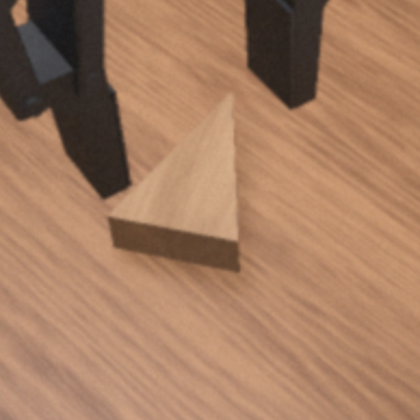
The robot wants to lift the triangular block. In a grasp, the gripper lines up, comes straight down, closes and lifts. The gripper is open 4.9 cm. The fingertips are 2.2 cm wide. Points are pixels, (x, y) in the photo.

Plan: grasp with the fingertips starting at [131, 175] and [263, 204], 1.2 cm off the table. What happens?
It's held firmly, and lifts cleanly.
